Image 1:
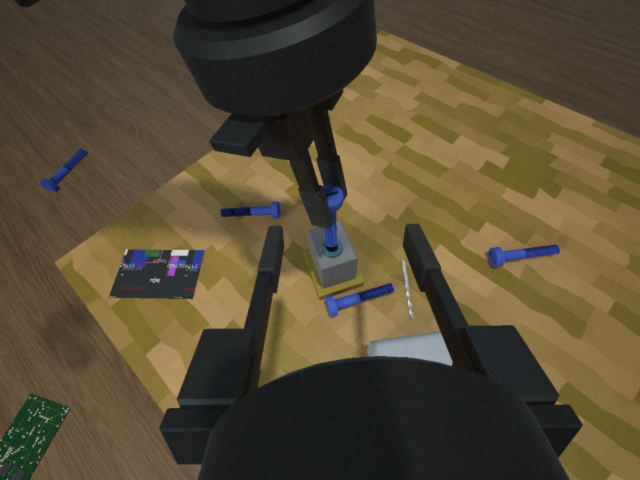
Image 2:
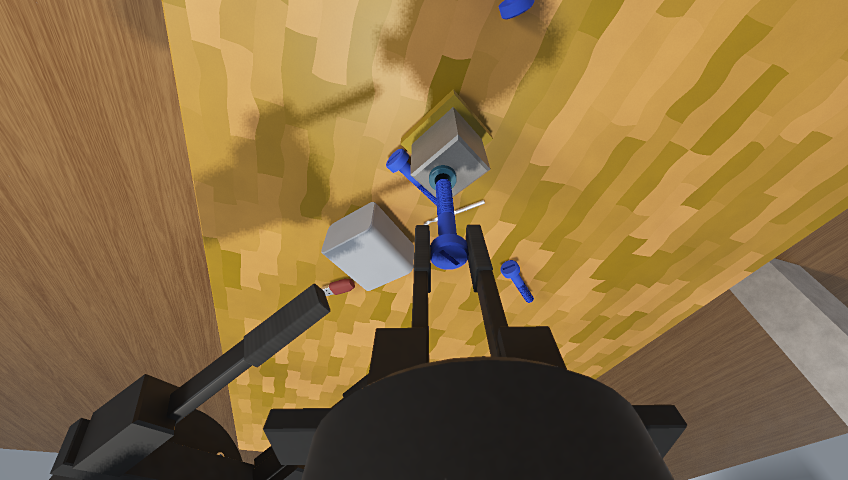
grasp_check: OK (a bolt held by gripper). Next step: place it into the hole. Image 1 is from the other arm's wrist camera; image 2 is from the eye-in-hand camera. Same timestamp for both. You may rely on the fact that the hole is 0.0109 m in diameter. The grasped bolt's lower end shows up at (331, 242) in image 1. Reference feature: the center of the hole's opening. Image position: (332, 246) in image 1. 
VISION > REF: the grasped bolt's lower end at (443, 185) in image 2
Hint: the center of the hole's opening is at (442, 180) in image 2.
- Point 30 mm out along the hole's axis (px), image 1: (331, 227)
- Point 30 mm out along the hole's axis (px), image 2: (445, 209)
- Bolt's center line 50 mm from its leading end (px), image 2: (447, 239)
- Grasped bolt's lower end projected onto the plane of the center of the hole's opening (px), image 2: (442, 179)
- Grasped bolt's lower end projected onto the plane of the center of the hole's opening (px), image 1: (331, 246)

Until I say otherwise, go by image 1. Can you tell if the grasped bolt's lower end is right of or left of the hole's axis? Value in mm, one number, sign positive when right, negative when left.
-1

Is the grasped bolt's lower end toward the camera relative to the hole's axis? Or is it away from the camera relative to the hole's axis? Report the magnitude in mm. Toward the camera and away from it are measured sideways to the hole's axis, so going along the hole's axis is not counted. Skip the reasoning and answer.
0 mm
